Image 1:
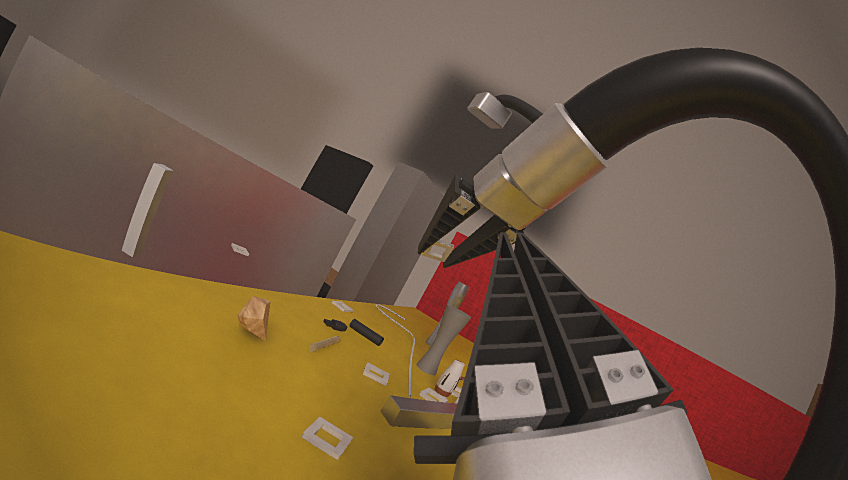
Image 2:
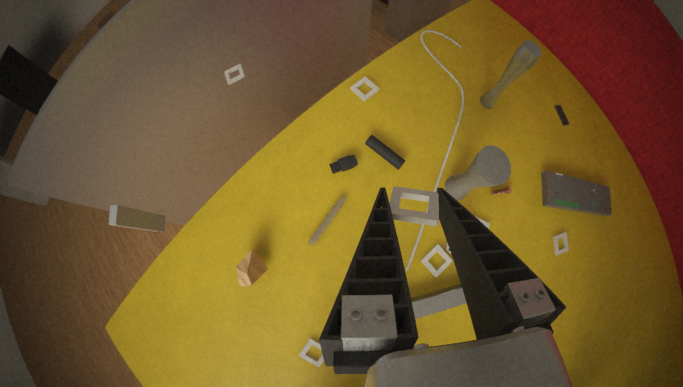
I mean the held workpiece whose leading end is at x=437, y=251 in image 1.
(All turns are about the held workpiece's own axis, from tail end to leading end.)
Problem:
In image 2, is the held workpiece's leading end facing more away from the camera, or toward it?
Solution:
Away
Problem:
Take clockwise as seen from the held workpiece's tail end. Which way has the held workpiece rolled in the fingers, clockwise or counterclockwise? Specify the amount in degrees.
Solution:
15° clockwise
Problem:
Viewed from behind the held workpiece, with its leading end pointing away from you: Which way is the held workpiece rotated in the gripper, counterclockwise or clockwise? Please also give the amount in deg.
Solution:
15° clockwise
